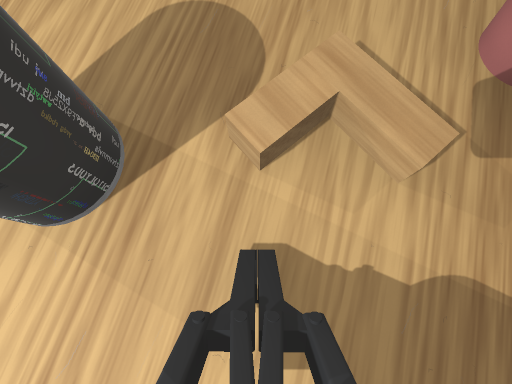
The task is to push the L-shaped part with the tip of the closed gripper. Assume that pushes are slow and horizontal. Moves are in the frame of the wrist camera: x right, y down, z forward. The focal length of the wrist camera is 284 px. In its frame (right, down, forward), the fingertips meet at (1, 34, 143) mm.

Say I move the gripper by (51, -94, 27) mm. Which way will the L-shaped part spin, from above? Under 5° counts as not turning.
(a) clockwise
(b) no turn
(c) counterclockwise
b
